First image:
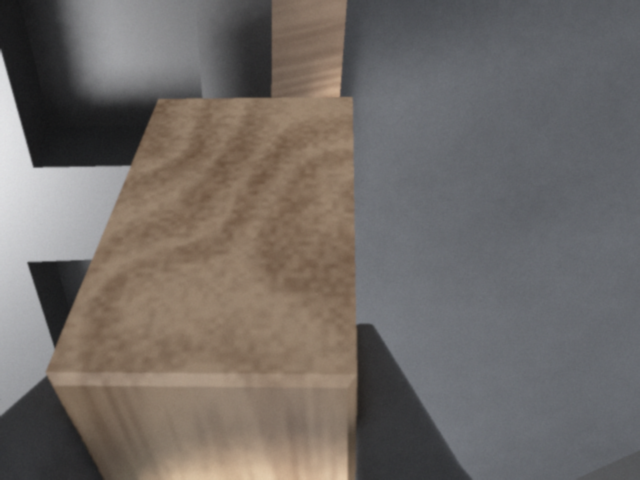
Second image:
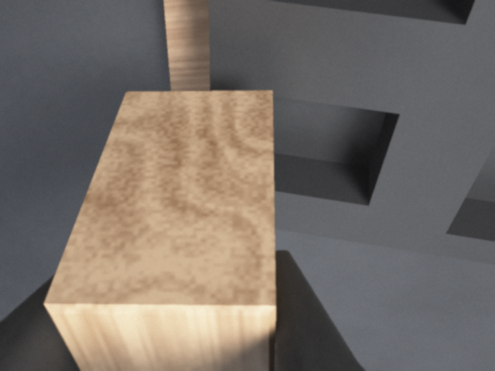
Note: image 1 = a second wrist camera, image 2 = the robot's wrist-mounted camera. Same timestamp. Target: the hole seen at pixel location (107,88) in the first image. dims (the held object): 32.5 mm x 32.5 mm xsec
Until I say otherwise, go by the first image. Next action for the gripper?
Swing the held object's tail end 7° right and 5° towards the camera, pivoting on its tip. Turn it 5° clockwise, as seen from its tail end. Move the held object 29.8 mm left and 5.3 mm towards the camera. Then slide it straight in.
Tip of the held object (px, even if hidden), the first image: (264, 173)
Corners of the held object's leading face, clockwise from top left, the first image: (166, 101), (346, 99), (346, 234), (195, 234)
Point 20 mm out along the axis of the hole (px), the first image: (90, 143)
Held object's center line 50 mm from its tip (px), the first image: (227, 408)
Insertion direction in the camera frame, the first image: [-0.11, -0.63, 0.77]
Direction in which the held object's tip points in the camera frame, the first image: [0.03, -0.68, 0.73]
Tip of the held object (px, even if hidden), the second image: (205, 146)
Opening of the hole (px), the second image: (319, 154)
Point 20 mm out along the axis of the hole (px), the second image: (313, 208)
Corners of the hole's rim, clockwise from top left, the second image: (261, 94), (400, 113), (368, 205), (254, 187)
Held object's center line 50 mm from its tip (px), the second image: (178, 328)
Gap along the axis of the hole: 14.4 mm
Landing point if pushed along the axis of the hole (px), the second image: (218, 110)
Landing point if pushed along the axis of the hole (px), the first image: (260, 133)
